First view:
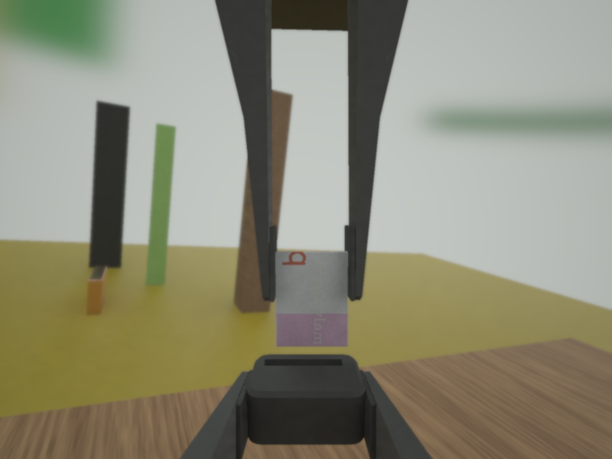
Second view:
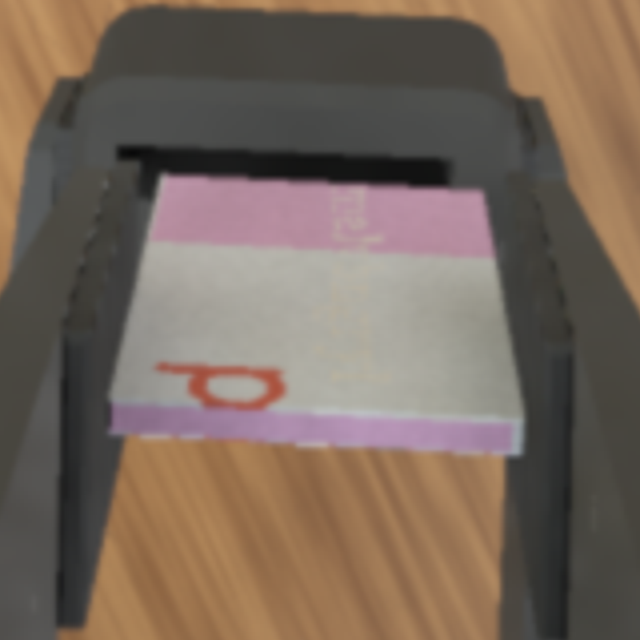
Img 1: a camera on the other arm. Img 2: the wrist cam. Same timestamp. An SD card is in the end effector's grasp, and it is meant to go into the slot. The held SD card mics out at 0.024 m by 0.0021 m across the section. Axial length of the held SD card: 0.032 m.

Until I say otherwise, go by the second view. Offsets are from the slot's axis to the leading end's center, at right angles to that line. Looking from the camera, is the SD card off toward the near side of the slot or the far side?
Near side

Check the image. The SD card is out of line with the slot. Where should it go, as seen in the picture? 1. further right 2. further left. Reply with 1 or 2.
2

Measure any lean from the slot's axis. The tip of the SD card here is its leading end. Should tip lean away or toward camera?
toward
